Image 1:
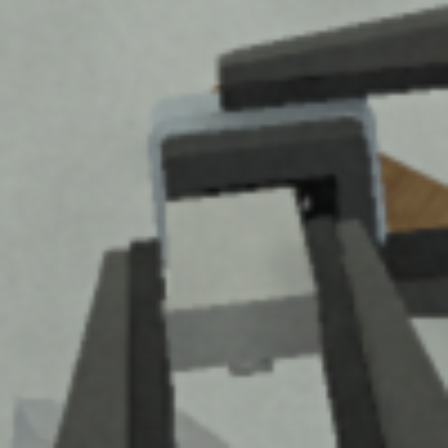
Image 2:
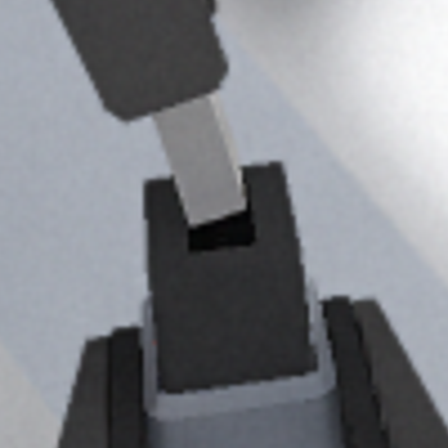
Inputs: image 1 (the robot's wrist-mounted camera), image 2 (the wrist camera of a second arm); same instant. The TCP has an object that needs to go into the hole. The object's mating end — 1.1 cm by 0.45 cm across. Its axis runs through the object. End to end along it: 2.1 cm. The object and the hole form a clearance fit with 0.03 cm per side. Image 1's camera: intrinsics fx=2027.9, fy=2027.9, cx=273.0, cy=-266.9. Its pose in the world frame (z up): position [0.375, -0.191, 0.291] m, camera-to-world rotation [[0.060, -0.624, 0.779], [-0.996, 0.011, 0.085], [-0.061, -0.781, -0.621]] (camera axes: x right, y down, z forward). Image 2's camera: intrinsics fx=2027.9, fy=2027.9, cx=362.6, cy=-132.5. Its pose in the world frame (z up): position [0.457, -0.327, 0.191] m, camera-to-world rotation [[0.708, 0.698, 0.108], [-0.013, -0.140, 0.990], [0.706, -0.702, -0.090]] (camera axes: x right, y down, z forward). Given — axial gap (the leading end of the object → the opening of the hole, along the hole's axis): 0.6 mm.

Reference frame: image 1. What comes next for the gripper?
Swing the object's tail end 2 deg left and 11 deg up in the image, pivoting on its tip. Move the object 3.6 mm right. Then push it straight in.
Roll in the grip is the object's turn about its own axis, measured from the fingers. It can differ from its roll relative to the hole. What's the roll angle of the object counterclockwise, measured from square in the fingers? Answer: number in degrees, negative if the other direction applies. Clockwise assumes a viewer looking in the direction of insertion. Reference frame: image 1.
0
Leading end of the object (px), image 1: x=231, y=218
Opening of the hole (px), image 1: x=272, y=212
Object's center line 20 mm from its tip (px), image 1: x=246, y=324
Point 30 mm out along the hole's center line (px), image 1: x=290, y=304
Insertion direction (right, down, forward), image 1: [-0.04, 0.02, 1.00]
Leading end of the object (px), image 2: x=215, y=190
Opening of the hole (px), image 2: x=218, y=216
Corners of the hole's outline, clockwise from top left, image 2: x=182, y=190, x=247, y=181, x=257, y=244, x=188, y=253
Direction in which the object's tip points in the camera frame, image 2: [0.28, 0.91, 0.29]
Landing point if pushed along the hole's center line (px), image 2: x=216, y=197
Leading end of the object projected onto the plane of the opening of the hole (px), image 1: x=230, y=216
